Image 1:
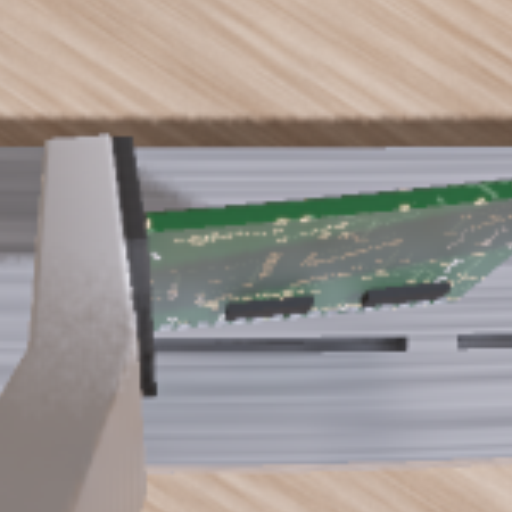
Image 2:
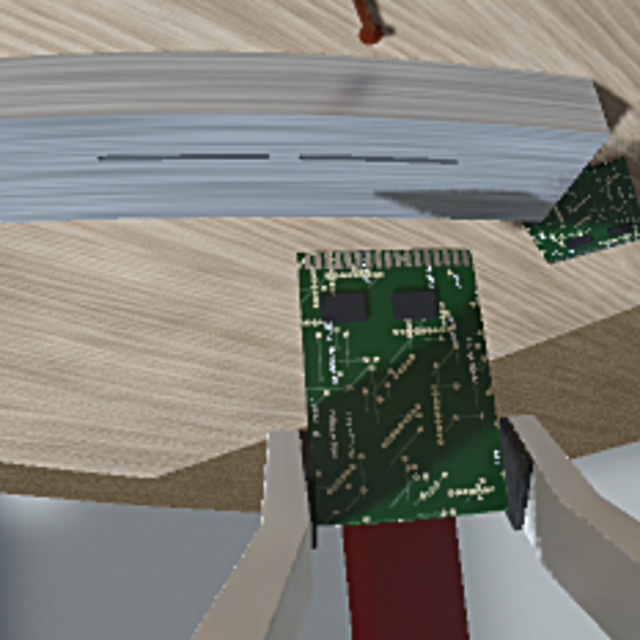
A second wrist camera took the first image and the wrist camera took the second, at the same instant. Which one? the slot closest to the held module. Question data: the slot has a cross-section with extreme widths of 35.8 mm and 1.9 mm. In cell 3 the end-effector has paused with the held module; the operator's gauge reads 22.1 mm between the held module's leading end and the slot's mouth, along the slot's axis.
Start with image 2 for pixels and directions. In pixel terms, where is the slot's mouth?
(381, 159)
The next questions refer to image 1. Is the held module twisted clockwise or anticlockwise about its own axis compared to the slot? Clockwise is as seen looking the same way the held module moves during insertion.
Anticlockwise
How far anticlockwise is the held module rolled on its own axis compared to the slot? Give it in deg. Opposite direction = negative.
5
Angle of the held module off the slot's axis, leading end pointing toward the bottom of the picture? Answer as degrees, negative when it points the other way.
0
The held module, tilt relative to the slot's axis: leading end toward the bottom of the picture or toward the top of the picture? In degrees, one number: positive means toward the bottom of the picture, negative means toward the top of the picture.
0
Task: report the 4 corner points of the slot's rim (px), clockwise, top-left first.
(114, 338), (407, 335), (408, 350), (114, 353)
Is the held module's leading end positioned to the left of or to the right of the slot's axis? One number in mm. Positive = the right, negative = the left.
1.8
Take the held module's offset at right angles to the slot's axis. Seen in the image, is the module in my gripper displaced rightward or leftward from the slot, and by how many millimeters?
Rightward, 1.8 mm
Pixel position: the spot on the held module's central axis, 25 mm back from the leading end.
(325, 269)
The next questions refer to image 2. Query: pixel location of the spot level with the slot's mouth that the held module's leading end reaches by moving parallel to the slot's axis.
(372, 160)
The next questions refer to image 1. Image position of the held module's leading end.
(294, 311)
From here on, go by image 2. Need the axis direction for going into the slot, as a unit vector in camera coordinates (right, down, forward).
[-0.09, -0.93, 0.35]
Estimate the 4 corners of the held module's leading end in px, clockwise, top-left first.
(297, 252), (470, 247), (468, 251), (296, 255)
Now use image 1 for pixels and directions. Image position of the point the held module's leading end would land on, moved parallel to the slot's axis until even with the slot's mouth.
(276, 339)
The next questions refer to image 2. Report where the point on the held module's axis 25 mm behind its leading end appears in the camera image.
(398, 368)
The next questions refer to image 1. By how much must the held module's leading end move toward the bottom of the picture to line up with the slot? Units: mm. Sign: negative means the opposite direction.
0.7
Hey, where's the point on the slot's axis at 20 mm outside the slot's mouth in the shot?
(276, 321)
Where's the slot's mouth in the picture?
(262, 345)
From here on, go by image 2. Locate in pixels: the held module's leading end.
(385, 251)
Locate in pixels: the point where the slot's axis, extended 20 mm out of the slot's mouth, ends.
(393, 240)
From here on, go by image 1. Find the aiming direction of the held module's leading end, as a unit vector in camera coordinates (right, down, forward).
[-0.06, 0.38, 0.92]
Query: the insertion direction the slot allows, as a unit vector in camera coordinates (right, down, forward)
[-0.05, 0.38, 0.93]
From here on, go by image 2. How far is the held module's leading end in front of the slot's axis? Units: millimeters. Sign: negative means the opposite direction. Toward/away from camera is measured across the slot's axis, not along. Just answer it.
-0.2
